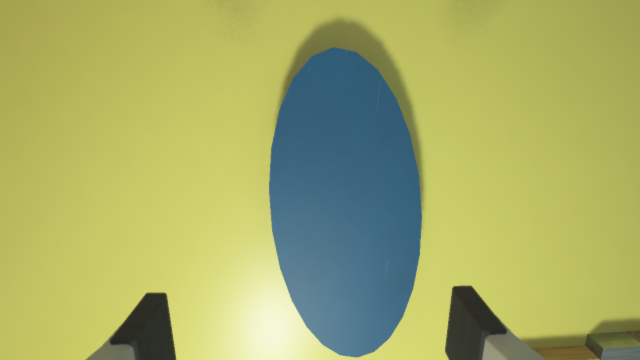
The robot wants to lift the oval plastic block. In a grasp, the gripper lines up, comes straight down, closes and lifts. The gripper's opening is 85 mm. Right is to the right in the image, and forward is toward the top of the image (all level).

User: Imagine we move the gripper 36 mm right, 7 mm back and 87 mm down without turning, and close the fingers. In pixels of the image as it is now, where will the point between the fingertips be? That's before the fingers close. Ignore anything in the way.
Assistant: (374, 228)

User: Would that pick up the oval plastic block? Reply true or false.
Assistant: false
